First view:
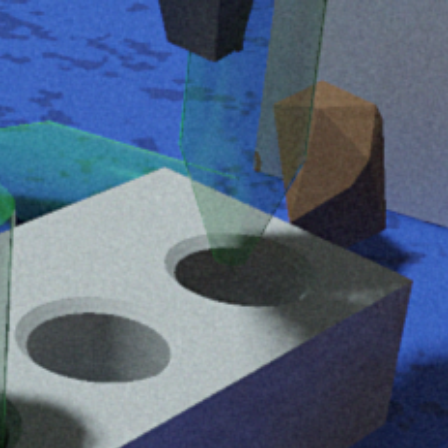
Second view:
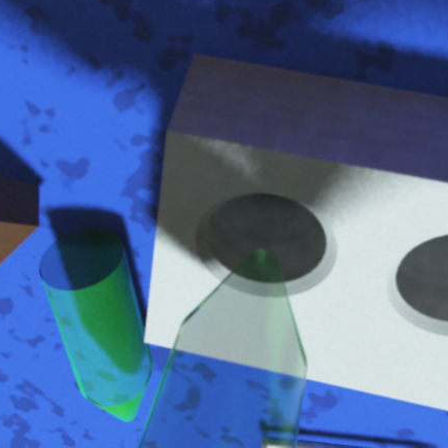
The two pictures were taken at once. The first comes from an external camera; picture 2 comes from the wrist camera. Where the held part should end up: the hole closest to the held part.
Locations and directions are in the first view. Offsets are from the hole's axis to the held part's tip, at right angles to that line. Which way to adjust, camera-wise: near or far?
Near.
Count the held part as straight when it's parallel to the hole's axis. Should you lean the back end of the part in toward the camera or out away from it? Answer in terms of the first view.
toward
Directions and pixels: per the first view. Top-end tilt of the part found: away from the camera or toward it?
The top end is tilted 8° away from the camera.
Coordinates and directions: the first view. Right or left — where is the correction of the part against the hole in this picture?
Right
